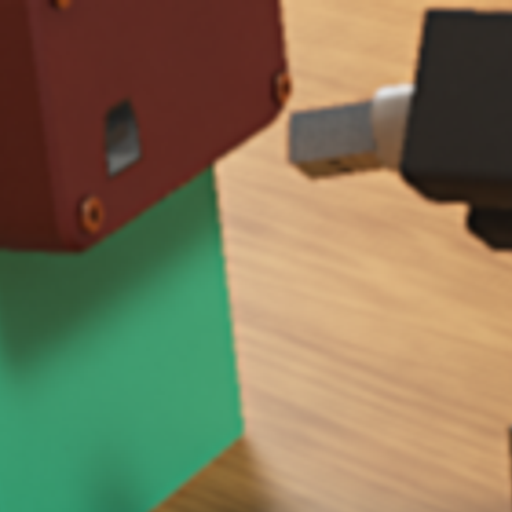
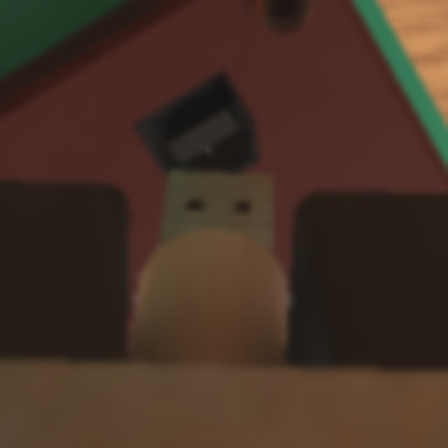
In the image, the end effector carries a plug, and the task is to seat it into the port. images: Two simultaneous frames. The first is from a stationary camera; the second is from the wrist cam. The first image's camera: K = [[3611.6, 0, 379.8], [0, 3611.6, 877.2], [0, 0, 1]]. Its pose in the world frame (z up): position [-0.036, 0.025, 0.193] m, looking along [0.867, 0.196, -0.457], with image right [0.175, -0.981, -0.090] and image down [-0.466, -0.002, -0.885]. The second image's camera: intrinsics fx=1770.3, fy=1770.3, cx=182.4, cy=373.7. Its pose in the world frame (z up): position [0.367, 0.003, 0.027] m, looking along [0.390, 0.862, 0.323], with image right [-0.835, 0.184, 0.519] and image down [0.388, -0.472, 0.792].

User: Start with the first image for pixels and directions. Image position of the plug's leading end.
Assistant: [296, 145]

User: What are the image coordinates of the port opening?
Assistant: [121, 136]

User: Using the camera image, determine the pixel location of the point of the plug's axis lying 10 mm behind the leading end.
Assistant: [369, 134]

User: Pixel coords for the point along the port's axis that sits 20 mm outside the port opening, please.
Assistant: [256, 140]

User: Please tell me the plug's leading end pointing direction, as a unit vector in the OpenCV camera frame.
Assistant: [-0.95, 0.08, 0.31]

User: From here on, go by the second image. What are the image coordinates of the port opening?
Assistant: [203, 138]

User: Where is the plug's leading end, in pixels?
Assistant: [220, 214]

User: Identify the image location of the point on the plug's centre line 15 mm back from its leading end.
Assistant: [211, 312]

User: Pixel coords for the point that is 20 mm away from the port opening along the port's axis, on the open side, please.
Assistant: [210, 199]

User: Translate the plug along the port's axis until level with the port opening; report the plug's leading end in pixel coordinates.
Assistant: [209, 133]

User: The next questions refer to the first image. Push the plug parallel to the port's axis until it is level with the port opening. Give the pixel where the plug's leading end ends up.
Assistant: [118, 139]

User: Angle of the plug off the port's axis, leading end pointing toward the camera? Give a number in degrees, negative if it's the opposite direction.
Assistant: 7

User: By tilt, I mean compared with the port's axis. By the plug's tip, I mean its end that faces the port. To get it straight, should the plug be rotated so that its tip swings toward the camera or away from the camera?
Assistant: Away from the camera

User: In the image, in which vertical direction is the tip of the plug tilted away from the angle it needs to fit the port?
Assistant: Down

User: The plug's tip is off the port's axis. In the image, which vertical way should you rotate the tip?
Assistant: Up

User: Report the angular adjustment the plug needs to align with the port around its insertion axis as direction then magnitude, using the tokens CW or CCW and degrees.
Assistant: CCW 33

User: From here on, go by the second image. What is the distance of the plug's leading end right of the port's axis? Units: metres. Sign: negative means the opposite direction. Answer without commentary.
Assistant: 0.0006

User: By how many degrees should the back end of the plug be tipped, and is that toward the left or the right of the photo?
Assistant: 4°, toward the right.

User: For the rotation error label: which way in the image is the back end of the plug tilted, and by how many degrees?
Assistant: Left, 4°
